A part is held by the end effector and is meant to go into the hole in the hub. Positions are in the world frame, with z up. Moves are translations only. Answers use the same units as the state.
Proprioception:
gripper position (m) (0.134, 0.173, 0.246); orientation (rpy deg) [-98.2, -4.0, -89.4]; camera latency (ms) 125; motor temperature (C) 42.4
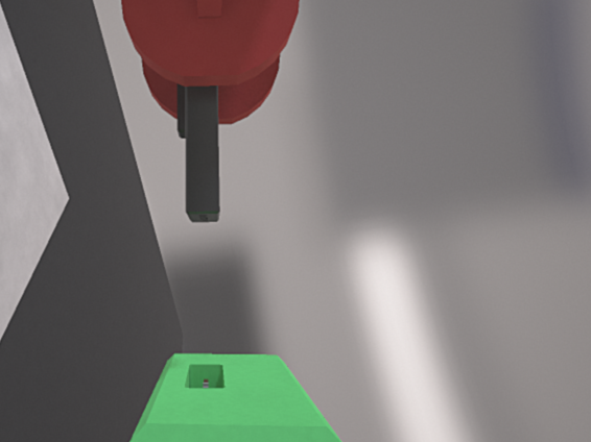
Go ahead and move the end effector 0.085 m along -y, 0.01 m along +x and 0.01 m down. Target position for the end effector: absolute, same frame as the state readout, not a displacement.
(0.144, 0.088, 0.236)
